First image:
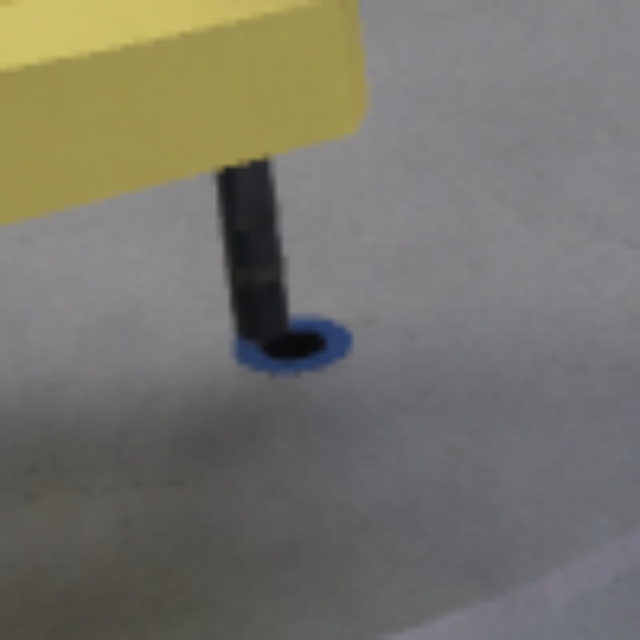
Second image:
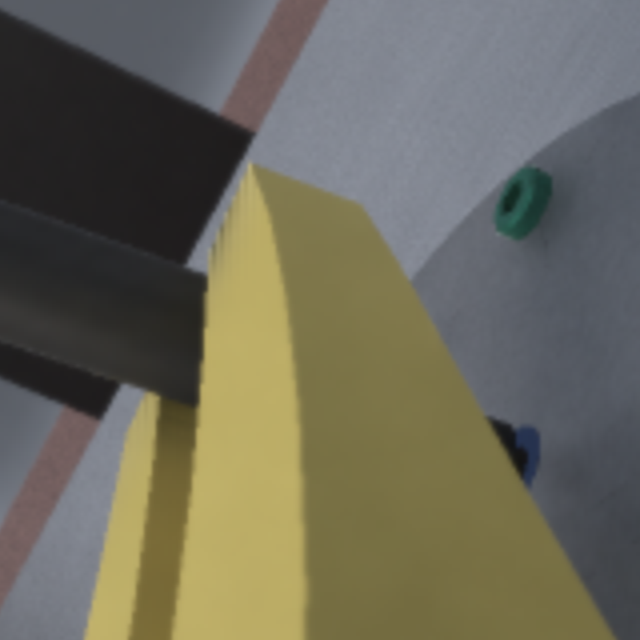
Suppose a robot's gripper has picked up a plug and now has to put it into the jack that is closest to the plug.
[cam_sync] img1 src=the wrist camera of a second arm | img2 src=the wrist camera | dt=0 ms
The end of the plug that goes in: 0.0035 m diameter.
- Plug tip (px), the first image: (263, 336)
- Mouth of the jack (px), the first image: (292, 345)
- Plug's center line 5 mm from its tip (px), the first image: (254, 261)
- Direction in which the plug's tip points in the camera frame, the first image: [0.03, 0.90, 0.44]
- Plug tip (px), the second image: (508, 449)
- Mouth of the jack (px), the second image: (511, 472)
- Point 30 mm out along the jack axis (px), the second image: (147, 308)
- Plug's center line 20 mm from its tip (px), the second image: (249, 358)
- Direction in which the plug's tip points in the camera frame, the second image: [0.92, 0.34, 0.17]
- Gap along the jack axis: 0.25 cm
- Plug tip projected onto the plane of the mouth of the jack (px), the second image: (538, 462)
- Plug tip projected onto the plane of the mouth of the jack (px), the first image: (267, 372)
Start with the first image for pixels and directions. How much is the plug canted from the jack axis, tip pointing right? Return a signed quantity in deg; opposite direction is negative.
+1
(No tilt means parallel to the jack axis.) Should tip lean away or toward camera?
away
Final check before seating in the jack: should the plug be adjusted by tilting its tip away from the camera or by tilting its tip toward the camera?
It should be adjusted by tilting its tip 5° away from the camera.
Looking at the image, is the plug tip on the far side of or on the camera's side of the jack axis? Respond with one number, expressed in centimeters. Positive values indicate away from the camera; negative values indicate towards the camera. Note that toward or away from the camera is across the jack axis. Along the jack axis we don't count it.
-0.33
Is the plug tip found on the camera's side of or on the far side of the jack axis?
Camera's side
